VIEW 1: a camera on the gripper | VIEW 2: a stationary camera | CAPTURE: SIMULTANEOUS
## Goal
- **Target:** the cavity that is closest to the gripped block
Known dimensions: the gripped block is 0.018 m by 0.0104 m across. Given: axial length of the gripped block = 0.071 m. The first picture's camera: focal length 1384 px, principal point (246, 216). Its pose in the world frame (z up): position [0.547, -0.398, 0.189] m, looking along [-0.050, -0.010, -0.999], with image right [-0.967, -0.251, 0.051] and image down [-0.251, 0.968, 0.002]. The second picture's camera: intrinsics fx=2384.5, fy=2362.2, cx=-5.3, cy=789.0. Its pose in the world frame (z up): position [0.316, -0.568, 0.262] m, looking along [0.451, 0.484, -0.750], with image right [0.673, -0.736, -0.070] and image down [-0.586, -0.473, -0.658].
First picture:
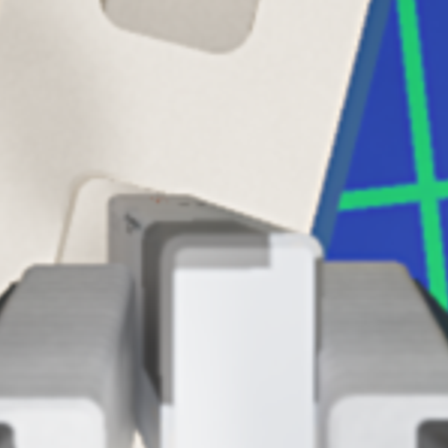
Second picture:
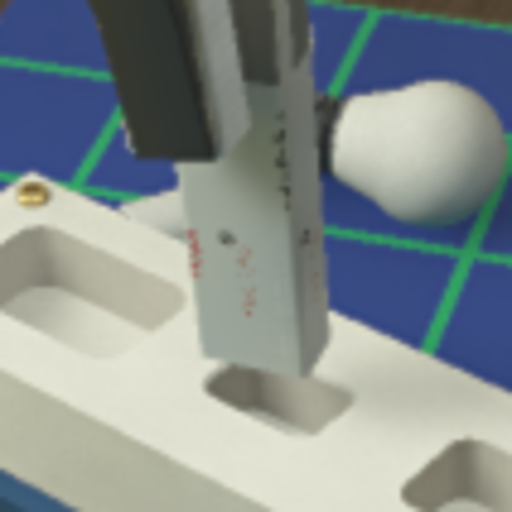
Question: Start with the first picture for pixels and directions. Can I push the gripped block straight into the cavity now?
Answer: Not yet. Tilt the gripped block's back end 6° left and 3° up in the image, pivoting on its tip. Twist it 15° clockwise, as seen from its back end. Shift the gripped block 5.3 mm left. Then push it straight in.

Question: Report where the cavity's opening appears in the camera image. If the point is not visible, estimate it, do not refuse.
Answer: (109, 268)

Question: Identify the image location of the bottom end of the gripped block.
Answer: (151, 273)

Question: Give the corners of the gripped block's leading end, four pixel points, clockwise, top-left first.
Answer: (112, 200), (189, 200), (190, 344), (113, 346)

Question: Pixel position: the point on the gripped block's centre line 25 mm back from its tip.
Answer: (173, 297)

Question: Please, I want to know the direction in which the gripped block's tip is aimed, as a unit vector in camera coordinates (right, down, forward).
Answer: [-0.15, -0.05, 0.99]

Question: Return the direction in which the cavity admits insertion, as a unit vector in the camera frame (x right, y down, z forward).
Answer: [-0.05, 0.00, 1.00]

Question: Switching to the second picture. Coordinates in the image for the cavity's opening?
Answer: (278, 391)

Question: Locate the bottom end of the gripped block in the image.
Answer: (265, 349)

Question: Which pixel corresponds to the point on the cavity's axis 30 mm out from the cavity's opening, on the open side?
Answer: (282, 233)

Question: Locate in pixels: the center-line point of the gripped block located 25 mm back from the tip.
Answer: (253, 221)

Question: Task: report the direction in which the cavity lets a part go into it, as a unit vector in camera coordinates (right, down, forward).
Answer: [0.07, 0.66, 0.75]

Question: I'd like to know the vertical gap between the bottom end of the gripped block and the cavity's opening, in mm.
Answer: 12.2

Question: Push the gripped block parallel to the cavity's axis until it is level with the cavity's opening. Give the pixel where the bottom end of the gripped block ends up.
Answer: (264, 411)

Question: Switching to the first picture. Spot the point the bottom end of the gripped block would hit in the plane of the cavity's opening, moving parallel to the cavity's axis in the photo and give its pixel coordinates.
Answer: (153, 268)

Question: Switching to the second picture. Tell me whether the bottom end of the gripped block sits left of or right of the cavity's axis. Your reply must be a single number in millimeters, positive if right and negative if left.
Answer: -2.1

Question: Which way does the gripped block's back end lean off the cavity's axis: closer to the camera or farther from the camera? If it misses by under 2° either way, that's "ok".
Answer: Closer

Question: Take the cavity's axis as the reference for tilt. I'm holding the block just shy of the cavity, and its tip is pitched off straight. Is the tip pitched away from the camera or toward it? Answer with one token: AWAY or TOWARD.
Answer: AWAY
